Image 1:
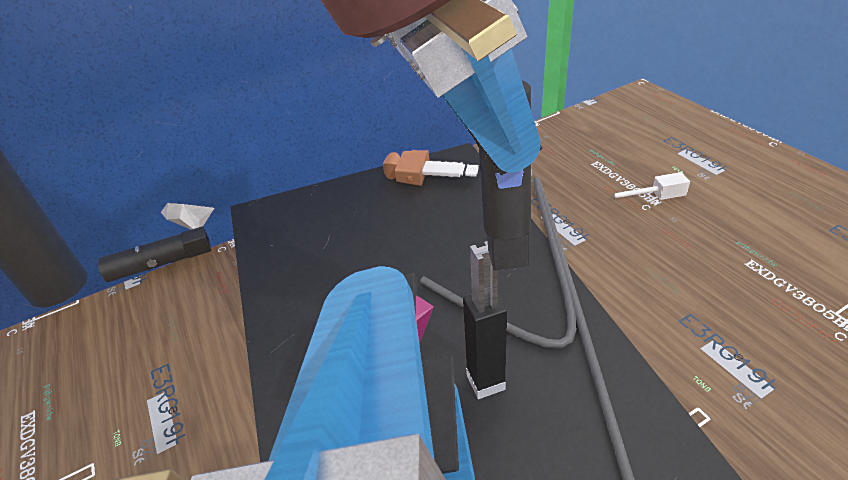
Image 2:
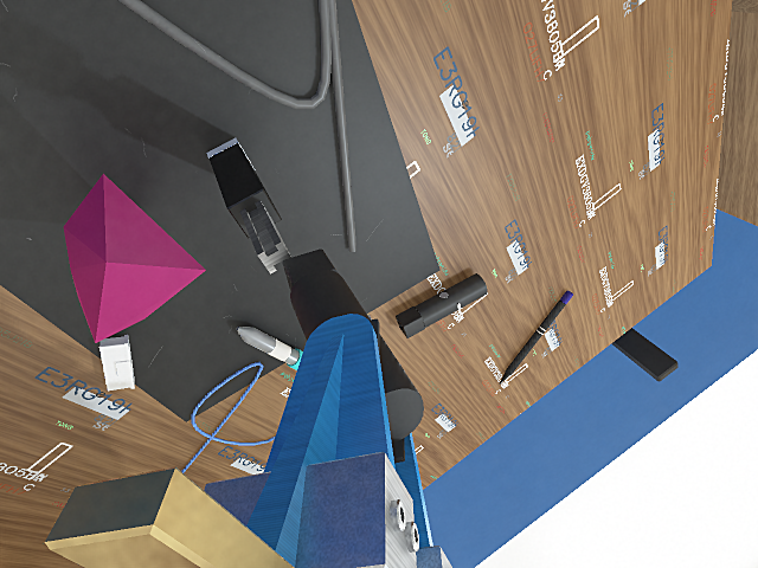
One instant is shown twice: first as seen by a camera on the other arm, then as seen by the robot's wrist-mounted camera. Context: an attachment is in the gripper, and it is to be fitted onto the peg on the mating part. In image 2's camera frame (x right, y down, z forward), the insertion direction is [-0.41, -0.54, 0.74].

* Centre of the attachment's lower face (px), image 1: x=508, y=257
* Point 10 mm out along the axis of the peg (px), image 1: x=483, y=234

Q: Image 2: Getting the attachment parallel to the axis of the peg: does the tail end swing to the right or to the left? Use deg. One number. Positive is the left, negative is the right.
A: -0.5

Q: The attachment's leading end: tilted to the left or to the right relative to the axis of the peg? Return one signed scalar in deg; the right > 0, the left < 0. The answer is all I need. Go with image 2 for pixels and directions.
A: 0.5

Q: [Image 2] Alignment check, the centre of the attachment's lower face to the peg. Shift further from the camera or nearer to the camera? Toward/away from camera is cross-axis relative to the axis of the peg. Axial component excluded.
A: Nearer

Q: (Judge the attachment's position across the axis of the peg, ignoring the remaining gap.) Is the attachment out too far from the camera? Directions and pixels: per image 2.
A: Yes
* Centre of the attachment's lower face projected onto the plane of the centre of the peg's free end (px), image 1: x=508, y=260
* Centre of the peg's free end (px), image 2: x=275, y=258
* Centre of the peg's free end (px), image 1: x=483, y=249
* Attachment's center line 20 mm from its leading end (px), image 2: x=320, y=296
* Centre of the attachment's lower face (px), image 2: x=306, y=271

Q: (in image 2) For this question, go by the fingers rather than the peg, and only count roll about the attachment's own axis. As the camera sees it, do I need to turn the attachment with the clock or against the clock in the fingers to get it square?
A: against

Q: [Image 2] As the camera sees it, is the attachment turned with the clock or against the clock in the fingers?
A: with
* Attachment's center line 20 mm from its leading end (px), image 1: x=507, y=222

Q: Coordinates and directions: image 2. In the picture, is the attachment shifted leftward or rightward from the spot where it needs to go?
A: It's shifted rightward.

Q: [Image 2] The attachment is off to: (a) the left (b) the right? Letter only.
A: b
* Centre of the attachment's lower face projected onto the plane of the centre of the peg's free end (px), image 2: x=305, y=269

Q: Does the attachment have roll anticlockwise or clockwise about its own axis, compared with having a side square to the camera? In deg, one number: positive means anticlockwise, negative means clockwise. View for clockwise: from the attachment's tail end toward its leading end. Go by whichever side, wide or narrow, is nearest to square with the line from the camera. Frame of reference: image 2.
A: -11.5
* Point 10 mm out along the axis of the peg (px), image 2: x=282, y=271
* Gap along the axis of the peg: 0.20 cm

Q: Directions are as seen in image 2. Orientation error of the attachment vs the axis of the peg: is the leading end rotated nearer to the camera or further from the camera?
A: Further

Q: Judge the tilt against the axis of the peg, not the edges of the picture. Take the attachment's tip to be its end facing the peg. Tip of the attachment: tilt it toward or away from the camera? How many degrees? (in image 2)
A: Toward, 5.7°

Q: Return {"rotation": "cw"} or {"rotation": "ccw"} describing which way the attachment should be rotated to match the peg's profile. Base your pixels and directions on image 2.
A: {"rotation": "ccw"}

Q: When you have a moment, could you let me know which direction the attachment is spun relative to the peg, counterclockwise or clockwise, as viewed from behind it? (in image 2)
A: Clockwise
